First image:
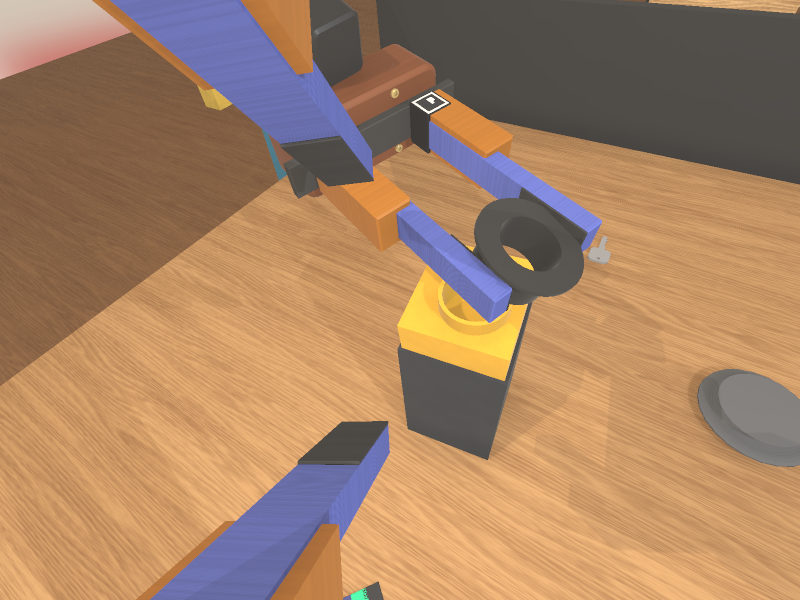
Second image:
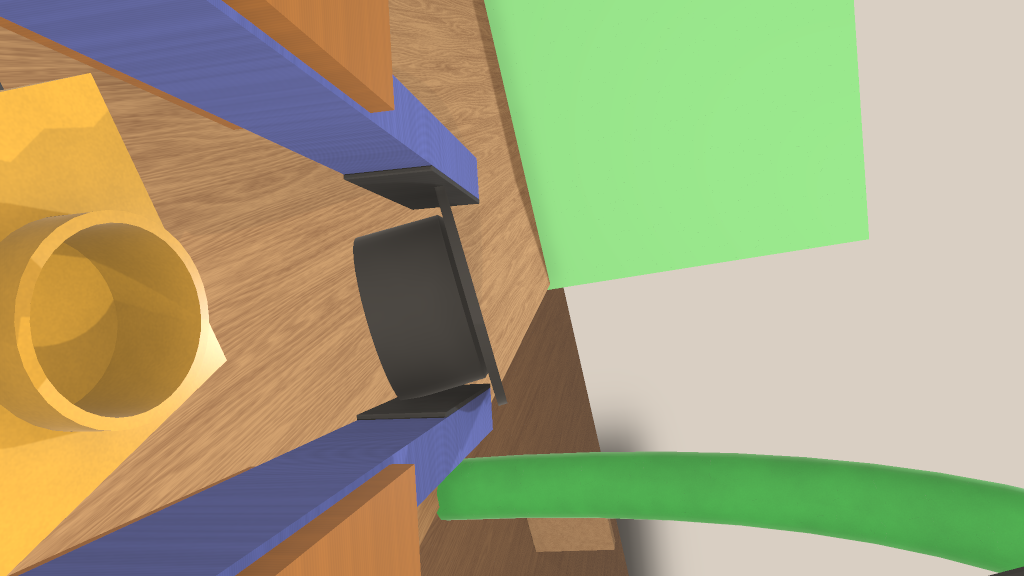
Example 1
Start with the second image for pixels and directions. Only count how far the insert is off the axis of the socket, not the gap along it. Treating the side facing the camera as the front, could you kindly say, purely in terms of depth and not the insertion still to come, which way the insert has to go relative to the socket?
Toward the front
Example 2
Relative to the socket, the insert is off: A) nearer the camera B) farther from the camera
B
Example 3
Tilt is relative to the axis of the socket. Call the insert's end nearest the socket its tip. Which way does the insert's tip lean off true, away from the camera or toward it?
Toward
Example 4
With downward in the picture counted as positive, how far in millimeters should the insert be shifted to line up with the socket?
-3.4 mm
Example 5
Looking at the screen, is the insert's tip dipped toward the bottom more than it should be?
Yes
